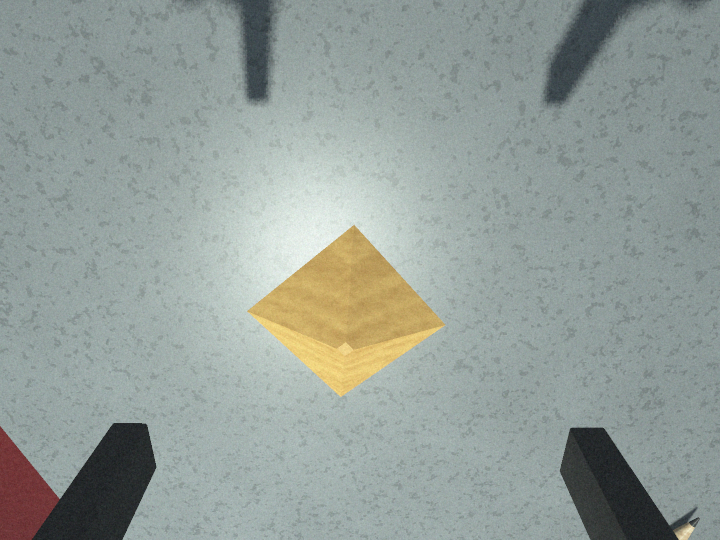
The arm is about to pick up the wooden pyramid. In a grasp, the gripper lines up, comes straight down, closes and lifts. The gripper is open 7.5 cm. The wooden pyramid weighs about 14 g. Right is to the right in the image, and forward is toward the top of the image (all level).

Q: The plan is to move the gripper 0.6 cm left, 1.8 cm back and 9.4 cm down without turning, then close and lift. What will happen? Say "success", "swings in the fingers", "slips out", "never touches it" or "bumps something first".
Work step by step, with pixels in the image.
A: Open fingertips: (241, 292) and (447, 294)
Their height above the table: 1.0 cm
Way in: clear.
The fingers overlap it by 0.7 cm from their tips.
They meet a corner or a slope.
That's too steep for friction to hold.
Answer: slips out
